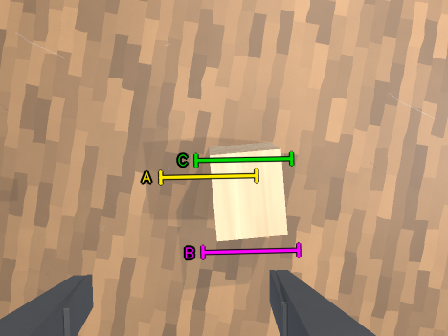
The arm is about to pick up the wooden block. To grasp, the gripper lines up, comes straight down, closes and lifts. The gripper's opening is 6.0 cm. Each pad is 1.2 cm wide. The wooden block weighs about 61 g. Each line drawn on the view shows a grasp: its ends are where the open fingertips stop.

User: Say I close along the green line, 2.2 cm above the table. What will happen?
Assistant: It's held firmly, and lifts cleanly.
